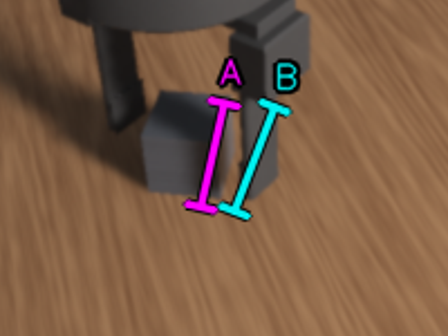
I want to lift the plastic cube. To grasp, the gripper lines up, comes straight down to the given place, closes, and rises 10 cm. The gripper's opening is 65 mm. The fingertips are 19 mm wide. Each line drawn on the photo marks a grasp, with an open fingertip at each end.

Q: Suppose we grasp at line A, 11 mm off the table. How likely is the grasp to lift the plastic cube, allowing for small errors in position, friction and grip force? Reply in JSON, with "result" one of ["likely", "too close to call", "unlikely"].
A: {"result": "likely"}
